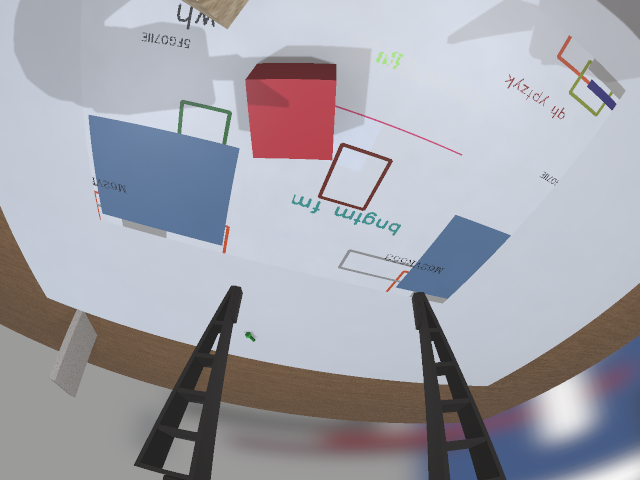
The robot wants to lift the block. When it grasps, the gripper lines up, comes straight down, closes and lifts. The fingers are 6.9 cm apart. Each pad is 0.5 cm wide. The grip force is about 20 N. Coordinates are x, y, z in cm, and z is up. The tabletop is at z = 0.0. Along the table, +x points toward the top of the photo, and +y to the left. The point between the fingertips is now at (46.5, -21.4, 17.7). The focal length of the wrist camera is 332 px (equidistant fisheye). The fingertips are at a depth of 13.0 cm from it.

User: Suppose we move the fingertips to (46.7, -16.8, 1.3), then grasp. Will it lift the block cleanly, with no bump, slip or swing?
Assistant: No

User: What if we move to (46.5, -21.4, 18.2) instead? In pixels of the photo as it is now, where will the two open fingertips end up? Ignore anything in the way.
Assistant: (239, 299) and (414, 305)

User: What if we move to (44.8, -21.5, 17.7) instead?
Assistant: (251, 311) and (406, 316)
